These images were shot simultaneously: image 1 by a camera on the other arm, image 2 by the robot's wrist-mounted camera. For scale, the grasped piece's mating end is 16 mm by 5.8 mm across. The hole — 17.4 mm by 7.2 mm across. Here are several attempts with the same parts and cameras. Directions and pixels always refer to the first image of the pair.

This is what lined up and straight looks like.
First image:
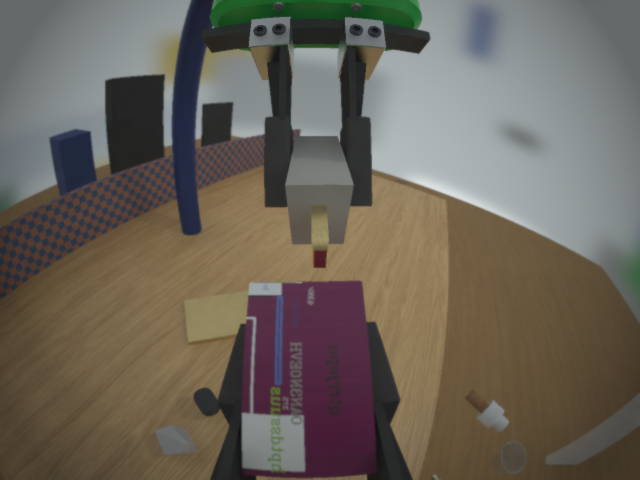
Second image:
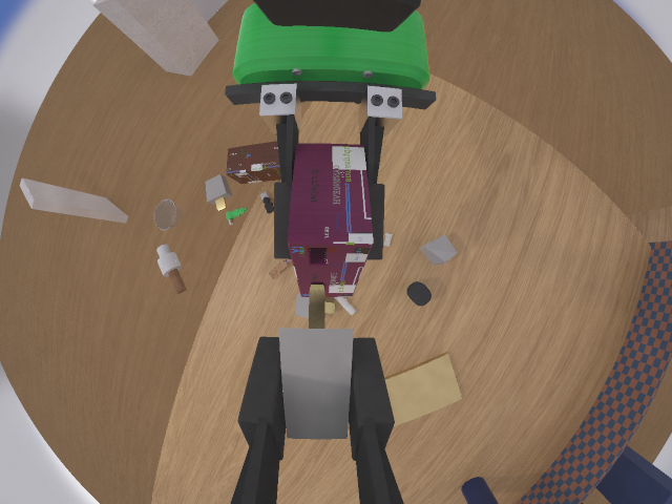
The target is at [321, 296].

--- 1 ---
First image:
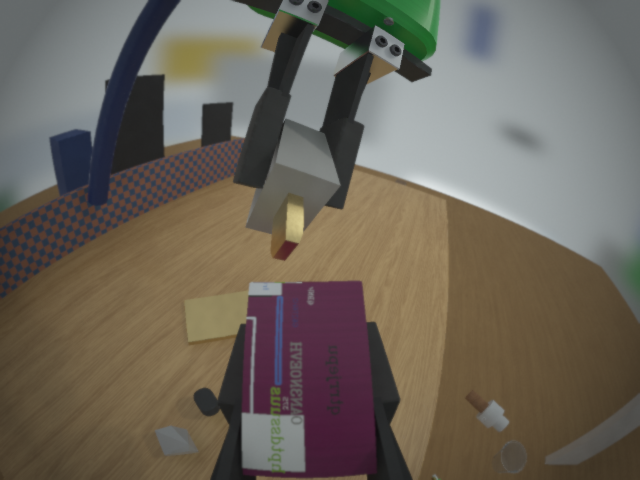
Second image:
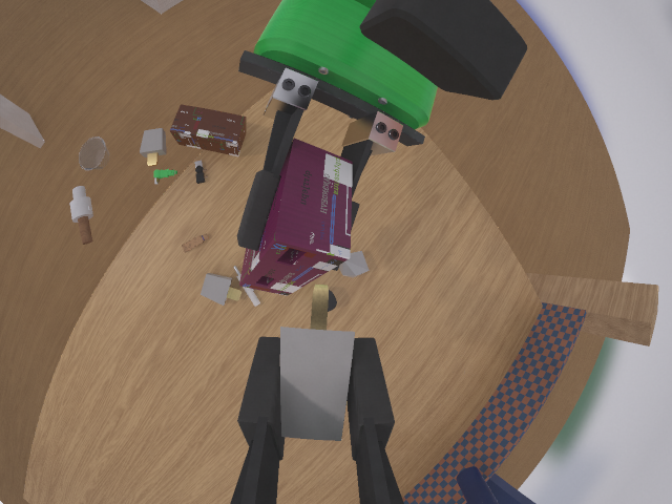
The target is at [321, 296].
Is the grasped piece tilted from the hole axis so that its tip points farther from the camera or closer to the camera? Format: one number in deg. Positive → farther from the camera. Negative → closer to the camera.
0

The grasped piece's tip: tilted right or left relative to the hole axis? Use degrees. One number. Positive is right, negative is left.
0

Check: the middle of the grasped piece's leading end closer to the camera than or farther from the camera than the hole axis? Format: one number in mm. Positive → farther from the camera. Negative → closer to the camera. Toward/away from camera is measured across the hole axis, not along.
-7.1

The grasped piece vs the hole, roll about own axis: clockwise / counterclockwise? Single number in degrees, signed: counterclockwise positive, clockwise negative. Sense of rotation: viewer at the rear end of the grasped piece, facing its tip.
+26
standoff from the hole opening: 13.3 mm

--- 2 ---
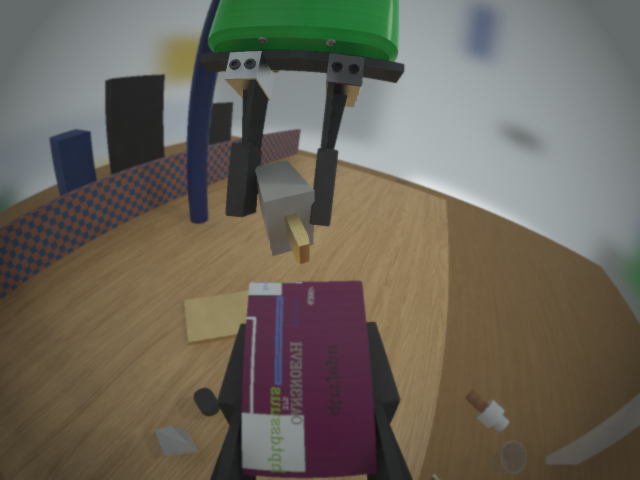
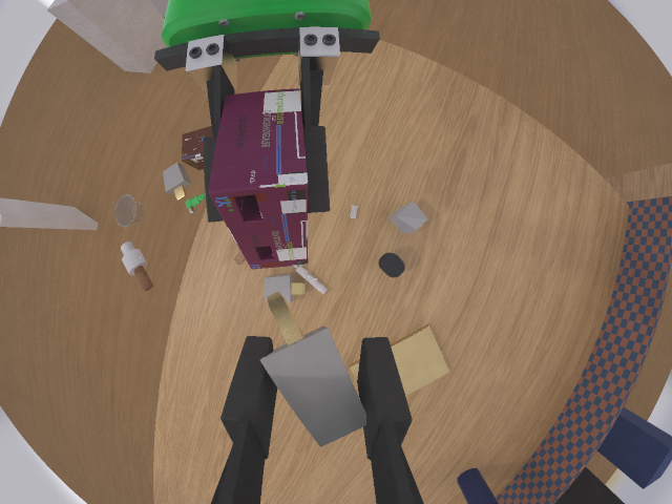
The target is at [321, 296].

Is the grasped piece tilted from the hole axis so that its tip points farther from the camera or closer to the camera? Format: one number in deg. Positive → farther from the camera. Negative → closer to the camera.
-7

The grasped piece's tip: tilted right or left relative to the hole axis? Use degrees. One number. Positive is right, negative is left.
+20

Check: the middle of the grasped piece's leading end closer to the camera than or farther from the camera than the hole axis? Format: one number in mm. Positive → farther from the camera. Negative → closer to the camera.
+18.2

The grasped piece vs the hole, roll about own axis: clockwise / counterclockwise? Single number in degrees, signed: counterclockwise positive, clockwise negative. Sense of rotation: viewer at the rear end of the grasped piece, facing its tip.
+2
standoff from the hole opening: 27.2 mm

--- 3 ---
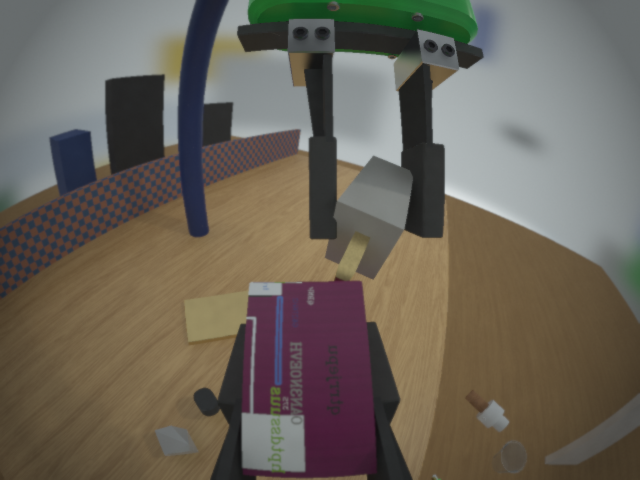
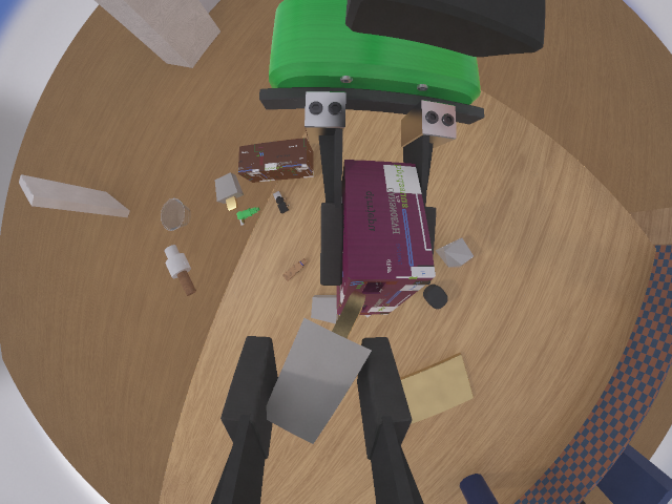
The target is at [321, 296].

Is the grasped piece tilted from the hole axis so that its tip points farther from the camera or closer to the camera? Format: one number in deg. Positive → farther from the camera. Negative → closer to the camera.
-4

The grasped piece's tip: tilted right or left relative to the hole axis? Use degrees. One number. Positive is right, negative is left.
-27

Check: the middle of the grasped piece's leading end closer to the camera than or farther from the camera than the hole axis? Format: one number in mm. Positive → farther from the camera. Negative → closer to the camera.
+0.6

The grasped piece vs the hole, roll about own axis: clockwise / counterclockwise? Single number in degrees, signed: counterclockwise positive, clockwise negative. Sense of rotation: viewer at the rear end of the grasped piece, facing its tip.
+4
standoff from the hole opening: 3.3 mm
